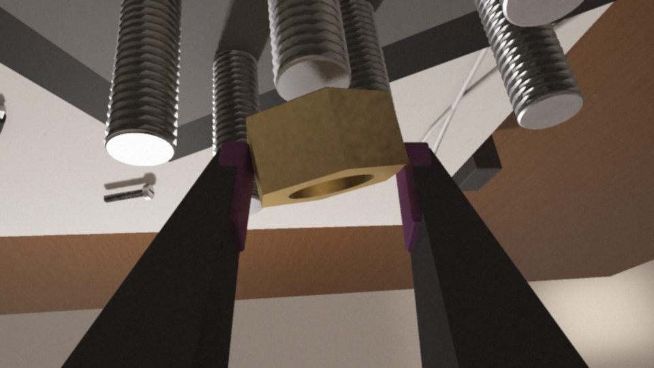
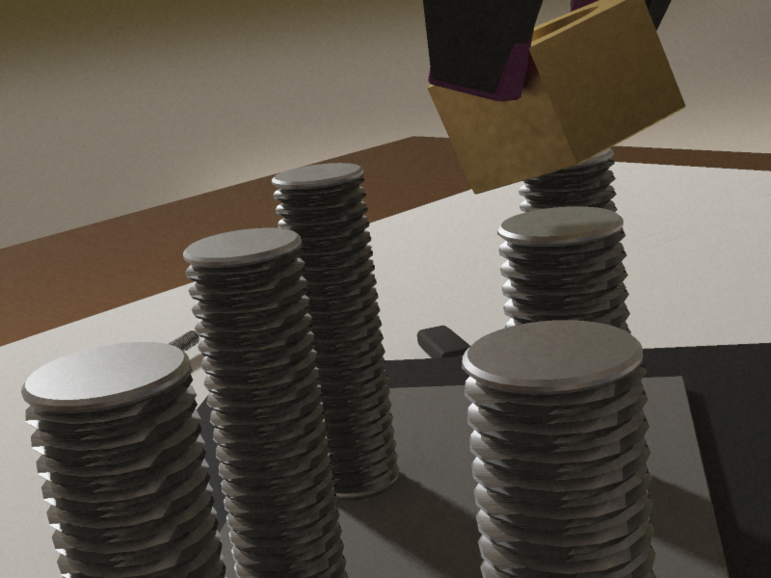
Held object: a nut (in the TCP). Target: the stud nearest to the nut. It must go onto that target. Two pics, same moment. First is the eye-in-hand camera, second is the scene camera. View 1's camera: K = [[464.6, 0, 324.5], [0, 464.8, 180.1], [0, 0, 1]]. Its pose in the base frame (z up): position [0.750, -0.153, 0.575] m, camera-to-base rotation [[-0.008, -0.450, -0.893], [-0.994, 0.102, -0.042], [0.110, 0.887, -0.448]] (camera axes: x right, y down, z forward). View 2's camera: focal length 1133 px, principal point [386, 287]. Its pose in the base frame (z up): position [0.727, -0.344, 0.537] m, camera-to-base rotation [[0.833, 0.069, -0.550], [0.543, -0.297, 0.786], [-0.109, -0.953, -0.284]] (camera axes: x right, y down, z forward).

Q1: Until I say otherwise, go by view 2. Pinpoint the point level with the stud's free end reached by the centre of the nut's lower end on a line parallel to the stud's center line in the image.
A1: [582, 220]

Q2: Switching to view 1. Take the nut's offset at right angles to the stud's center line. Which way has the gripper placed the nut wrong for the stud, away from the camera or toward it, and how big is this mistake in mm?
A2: Toward the camera, 4 mm.

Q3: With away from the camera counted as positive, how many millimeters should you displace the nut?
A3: 4 mm

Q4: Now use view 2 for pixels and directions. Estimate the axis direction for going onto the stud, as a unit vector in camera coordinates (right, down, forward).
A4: [0.11, 0.95, 0.28]

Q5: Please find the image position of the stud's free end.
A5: [559, 220]

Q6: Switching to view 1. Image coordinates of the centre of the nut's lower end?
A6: [314, 117]

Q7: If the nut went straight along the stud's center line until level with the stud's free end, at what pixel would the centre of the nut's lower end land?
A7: [309, 76]

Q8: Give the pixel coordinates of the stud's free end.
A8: [313, 84]

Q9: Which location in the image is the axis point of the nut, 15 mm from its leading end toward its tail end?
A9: [326, 168]

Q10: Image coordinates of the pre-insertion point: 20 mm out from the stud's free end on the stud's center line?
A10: [320, 140]

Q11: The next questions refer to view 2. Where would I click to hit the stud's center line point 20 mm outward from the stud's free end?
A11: [552, 113]

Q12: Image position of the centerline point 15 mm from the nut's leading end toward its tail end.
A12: [545, 64]

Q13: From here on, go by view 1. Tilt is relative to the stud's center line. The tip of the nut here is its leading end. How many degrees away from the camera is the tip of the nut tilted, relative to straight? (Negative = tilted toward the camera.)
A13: -17.4°

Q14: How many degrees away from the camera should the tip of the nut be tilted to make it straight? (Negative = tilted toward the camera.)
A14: 17.4°

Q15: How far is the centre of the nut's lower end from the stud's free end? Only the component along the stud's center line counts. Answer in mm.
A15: 15 mm

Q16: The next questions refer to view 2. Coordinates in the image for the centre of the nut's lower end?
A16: [577, 141]

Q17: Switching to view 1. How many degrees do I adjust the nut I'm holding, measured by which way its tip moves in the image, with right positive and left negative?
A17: 6.7°

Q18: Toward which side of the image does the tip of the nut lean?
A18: Left

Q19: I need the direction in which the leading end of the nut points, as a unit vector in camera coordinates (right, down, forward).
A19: [-0.23, -0.96, 0.16]

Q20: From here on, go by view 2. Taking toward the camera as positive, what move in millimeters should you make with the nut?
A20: -1 mm

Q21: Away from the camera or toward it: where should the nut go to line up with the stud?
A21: Away from it
